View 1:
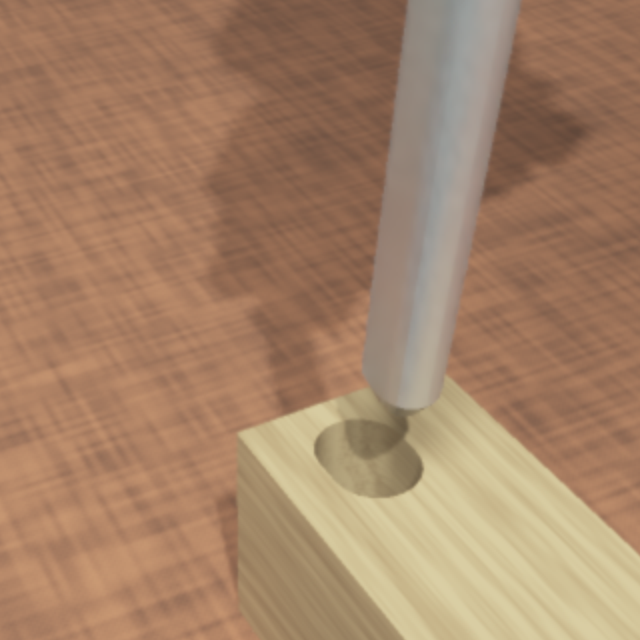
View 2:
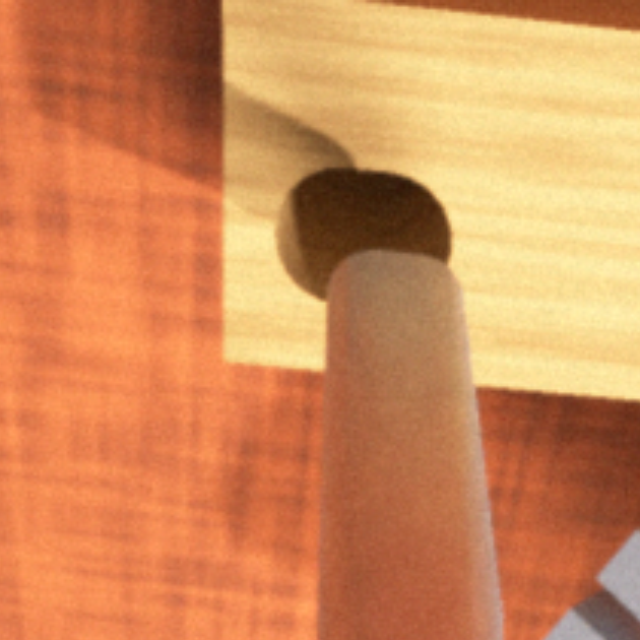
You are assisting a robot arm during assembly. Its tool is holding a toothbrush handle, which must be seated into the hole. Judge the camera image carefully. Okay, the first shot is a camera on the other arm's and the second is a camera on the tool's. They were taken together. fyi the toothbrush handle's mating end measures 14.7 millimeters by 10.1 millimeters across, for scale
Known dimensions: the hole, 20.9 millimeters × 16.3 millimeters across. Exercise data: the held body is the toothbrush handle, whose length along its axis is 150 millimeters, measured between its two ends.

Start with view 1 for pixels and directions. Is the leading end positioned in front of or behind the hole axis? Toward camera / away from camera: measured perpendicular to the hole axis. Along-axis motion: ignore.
in front
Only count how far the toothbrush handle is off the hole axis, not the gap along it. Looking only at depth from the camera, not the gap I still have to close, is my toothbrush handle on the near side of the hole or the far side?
It's on the near side.
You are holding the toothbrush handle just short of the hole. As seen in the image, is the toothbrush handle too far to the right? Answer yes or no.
Yes
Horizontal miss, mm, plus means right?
4 mm
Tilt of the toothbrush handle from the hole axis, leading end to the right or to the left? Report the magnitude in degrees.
1° left
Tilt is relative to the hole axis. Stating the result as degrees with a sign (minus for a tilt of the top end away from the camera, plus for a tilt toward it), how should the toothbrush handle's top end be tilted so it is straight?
-2°
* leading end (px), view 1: (397, 398)
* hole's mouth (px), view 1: (368, 457)
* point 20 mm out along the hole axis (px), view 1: (378, 360)
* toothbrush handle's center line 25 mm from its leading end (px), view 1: (420, 261)
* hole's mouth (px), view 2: (363, 240)
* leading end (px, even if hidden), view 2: (394, 282)
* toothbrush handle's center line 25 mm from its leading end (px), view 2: (399, 395)
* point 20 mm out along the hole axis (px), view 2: (357, 318)
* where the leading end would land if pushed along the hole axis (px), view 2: (397, 228)
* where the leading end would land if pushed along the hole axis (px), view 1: (389, 467)
